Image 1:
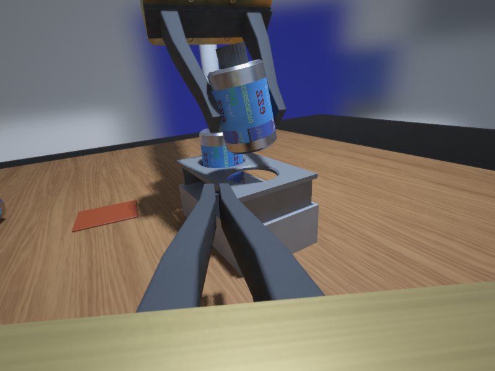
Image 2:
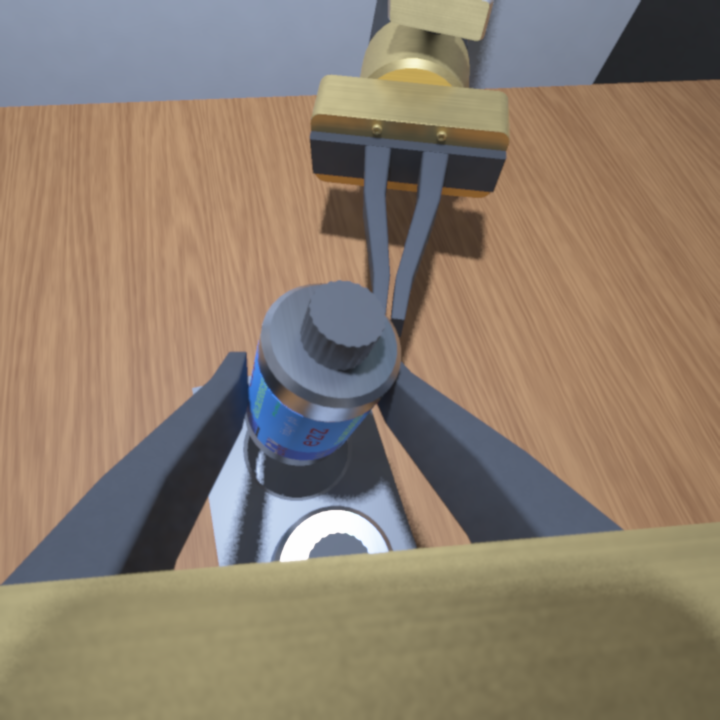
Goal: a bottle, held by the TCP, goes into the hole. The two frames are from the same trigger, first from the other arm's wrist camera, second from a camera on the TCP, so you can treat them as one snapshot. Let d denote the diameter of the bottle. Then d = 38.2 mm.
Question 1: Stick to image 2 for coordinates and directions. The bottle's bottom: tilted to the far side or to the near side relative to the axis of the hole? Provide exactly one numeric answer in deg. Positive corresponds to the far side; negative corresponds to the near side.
-1
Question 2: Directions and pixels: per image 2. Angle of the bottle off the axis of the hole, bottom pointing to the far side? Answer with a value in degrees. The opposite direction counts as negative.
-1
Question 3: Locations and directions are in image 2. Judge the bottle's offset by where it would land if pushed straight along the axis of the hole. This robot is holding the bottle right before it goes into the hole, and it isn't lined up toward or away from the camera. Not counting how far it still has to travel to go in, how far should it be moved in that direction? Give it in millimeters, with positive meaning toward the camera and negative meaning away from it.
+4.3 mm
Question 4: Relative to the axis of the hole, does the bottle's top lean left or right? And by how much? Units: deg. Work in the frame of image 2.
Right, 10°
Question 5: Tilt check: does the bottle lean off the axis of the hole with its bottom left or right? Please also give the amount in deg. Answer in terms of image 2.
Left, 10°
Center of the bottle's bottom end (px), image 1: [252, 145]
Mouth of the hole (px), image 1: [251, 173]
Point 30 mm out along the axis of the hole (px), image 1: [249, 135]
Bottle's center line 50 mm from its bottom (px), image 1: [236, 74]
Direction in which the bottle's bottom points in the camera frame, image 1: [0.22, 0.87, 0.44]
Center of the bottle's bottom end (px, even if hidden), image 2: [298, 415]
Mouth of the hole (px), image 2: [298, 445]
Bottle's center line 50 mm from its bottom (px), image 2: [330, 348]
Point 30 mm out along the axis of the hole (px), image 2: [298, 420]
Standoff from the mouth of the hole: 23.7 mm
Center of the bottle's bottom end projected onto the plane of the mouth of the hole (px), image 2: [298, 435]
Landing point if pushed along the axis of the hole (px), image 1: [253, 174]
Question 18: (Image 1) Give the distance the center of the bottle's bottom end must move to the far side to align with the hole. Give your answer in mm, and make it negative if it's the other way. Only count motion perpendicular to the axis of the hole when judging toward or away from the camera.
4.0
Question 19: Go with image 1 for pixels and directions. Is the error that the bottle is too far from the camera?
No
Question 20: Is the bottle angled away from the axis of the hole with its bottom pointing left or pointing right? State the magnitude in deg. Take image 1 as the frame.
Right, 9°
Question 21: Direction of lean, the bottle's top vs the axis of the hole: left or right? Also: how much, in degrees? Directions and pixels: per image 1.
Left, 9°
